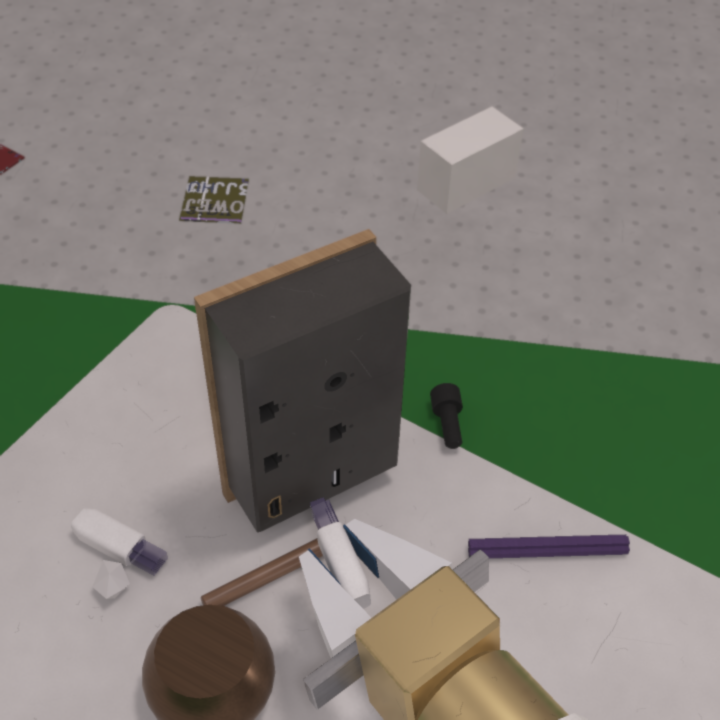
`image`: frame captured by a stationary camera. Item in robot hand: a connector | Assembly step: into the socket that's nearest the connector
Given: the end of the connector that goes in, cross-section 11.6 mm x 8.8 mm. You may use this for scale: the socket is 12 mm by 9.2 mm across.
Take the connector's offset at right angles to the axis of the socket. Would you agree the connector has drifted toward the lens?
No
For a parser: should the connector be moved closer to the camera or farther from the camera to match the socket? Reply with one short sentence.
It should be moved closer to the camera.
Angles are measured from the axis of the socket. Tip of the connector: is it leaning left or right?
Right.
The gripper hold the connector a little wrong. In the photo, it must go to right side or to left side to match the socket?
Left side
